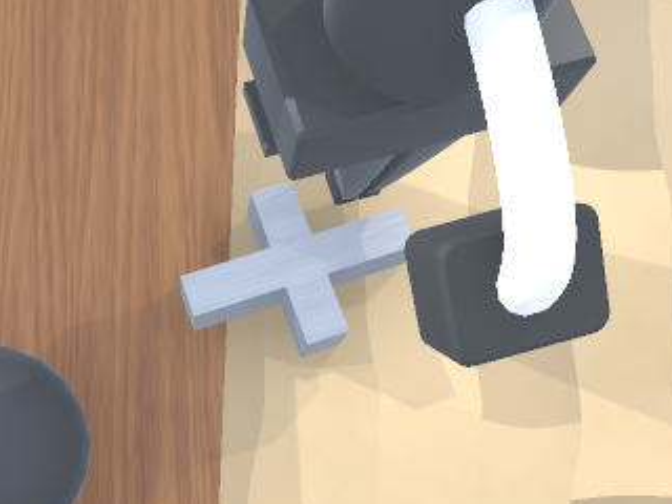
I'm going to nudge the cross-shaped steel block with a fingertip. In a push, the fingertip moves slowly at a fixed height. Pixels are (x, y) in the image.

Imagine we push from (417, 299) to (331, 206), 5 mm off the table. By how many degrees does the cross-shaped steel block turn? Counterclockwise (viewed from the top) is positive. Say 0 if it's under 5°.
48
